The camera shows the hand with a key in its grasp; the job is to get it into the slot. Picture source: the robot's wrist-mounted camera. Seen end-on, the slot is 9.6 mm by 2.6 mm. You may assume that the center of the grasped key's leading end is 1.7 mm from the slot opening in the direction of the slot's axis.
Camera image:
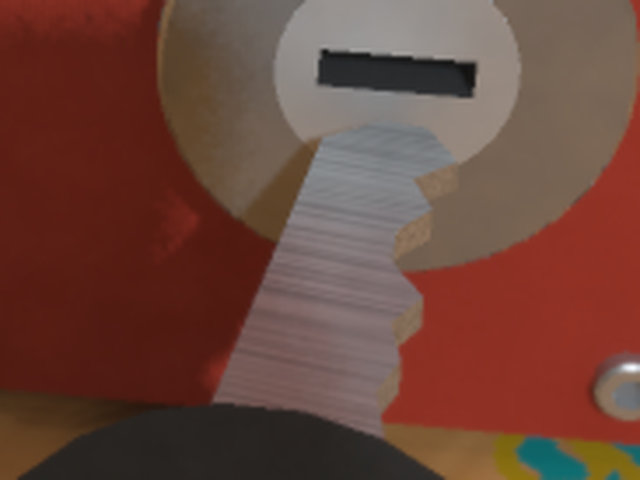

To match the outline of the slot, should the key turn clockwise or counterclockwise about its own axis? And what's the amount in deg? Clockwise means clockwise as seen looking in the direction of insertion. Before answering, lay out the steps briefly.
Across its tip, its midline runs from (383, 134) to (427, 141)
Matched to the slot, that would run from (383, 132) to (426, 142)
So it's rolled about 3° counterclockwise
=> 3° clockwise
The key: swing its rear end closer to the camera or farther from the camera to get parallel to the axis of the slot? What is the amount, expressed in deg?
3° farther
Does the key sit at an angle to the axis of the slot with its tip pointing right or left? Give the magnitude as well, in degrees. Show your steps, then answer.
Tip at (405, 137)
20 mm back along its center line: (333, 347)
If it were straight, that would be at (432, 364)
The difference has a component of 96.1 px left
At about 19.97 px/mm, that's 96.1 / 19.97 = 4.8 mm
Its rear end leans asin(4.8 / 20) = 14° that way, so its tip points right
=> 14° right
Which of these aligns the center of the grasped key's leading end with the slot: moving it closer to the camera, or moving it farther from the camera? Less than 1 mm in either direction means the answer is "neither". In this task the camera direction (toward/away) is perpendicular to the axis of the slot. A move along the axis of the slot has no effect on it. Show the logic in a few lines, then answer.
Tip at (405, 137), slot at (396, 73)
Gap along the axis ≈ 1.7 mm
Pushed straight in, it lands at (403, 122)
Its miss has a component of 48.8 px farther from the camera
Scale that way ≈ 14.27 px/mm
Offset = 48.8 / 14.27 = 3.4 mm
=> closer
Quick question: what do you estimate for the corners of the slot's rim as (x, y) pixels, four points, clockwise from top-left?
(320, 48), (478, 61), (473, 98), (316, 85)
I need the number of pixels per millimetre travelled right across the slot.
16.5
